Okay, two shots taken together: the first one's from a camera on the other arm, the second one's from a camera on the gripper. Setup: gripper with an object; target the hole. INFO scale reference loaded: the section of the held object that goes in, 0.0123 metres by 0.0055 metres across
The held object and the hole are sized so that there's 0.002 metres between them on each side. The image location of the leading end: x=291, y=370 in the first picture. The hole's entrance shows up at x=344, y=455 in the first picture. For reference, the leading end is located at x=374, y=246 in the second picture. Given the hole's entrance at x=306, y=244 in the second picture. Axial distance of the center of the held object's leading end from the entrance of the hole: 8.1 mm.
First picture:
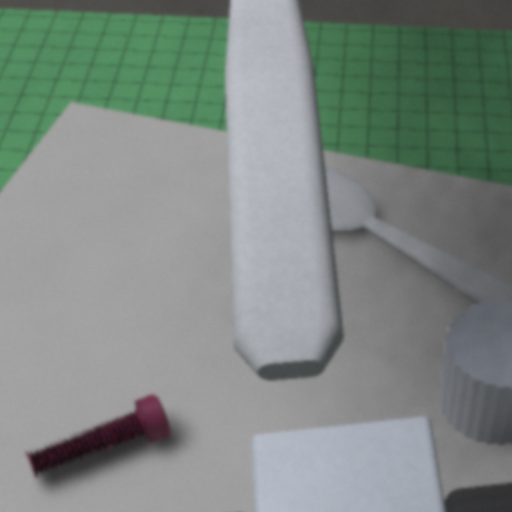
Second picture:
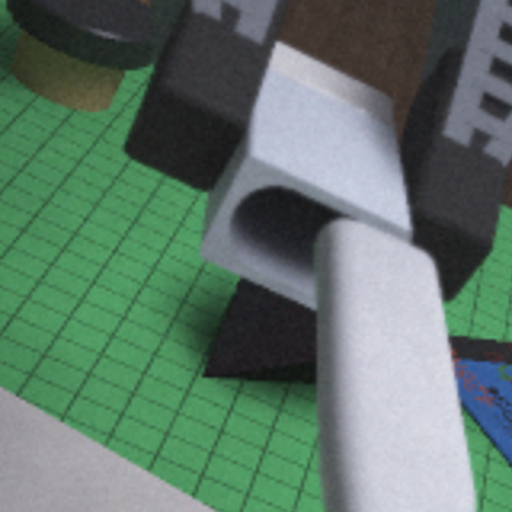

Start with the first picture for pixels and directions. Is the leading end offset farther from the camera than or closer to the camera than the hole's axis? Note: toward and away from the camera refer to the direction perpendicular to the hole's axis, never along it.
closer

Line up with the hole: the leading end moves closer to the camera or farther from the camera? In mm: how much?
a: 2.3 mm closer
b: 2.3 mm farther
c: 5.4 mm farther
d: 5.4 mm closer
c
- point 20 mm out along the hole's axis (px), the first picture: x=329, y=311
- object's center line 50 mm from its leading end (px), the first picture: x=270, y=75
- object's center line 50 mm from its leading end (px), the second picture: x=397, y=479
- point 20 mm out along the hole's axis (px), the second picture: x=306, y=319
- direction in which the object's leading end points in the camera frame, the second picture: [-0.11, -0.44, 0.89]
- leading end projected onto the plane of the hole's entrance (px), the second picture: x=371, y=218
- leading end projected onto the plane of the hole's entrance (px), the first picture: x=295, y=433
